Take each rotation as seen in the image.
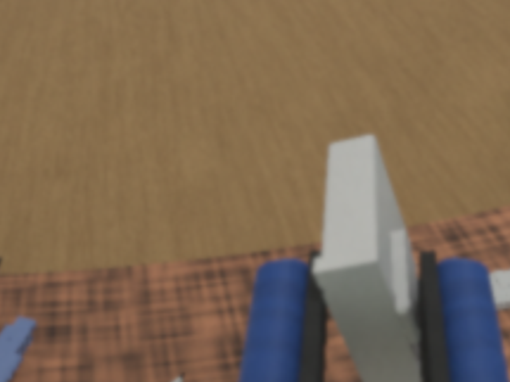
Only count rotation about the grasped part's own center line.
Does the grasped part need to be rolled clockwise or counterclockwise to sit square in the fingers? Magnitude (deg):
Clockwise, 15.5 degrees
